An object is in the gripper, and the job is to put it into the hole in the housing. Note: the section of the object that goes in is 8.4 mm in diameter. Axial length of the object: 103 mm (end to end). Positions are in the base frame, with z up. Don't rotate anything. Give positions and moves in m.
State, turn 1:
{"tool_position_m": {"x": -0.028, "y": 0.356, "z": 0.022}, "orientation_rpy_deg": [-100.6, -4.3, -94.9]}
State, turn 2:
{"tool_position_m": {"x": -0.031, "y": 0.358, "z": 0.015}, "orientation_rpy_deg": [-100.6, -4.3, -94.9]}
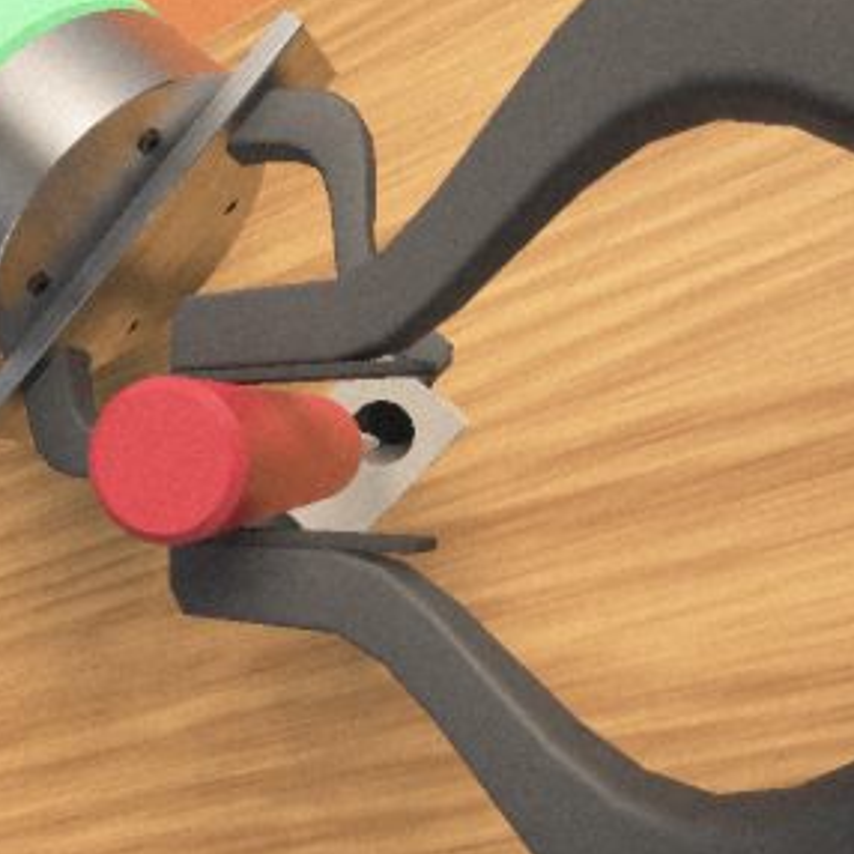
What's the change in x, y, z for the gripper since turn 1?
{"x": -0.003, "y": 0.002, "z": -0.007}
